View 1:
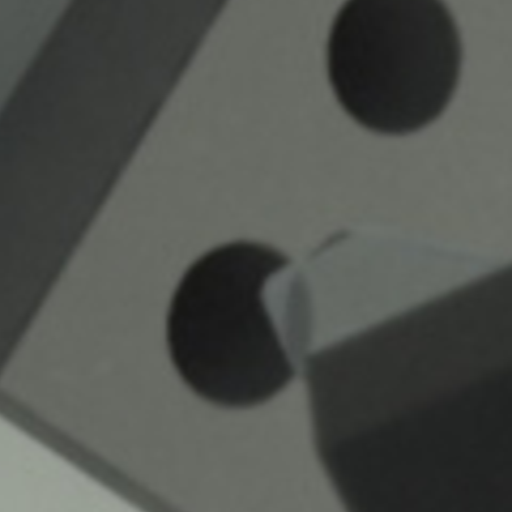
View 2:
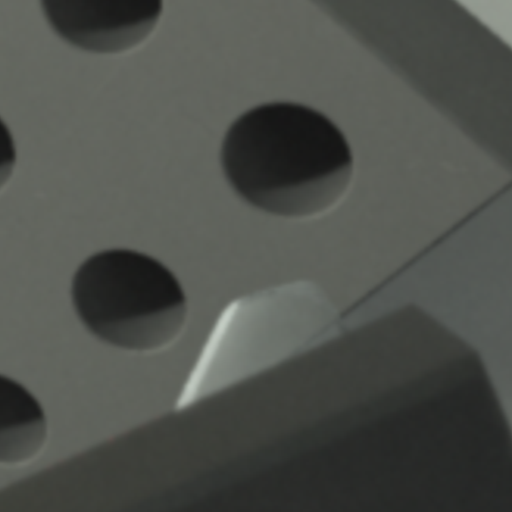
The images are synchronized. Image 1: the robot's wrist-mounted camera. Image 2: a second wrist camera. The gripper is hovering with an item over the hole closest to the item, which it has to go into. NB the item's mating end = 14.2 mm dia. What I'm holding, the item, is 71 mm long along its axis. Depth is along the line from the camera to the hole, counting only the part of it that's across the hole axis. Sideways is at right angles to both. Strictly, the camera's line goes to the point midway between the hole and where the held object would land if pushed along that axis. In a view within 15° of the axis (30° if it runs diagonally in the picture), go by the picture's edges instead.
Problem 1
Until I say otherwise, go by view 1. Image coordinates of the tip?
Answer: (281, 293)

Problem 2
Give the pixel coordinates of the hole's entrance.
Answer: (240, 323)

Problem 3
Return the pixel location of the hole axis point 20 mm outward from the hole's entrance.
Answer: (354, 362)

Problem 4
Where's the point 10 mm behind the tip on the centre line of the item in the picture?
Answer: (345, 313)

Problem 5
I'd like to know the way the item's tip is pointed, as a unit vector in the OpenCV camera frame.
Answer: [-0.43, 0.07, 0.90]

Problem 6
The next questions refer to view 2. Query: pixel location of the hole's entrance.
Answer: (286, 162)

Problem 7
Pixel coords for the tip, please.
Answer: (307, 295)

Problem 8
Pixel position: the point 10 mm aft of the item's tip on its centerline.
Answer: (289, 339)

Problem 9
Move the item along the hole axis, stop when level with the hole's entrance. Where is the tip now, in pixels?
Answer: (338, 219)

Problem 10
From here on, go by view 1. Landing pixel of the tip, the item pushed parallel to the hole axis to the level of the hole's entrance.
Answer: (174, 261)

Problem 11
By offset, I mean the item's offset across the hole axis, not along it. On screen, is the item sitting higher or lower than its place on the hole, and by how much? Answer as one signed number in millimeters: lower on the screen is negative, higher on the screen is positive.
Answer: +3.5 mm

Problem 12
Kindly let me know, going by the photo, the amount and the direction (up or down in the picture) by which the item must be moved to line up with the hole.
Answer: Down, 3.5 mm

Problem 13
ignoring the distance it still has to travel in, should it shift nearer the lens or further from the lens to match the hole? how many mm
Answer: further from the lens, 8.4 mm

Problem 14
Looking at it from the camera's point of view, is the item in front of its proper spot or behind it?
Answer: front
